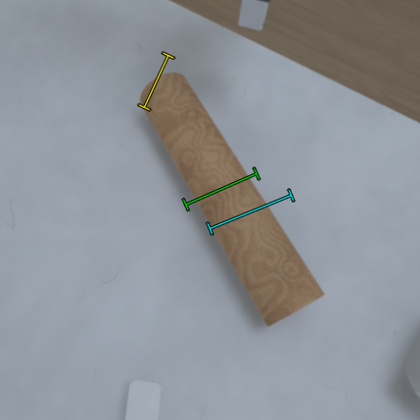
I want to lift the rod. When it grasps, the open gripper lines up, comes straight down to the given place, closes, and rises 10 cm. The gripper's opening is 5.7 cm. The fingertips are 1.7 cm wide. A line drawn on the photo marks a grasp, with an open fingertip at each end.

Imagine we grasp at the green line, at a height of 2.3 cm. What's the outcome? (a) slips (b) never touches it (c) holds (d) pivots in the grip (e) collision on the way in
c
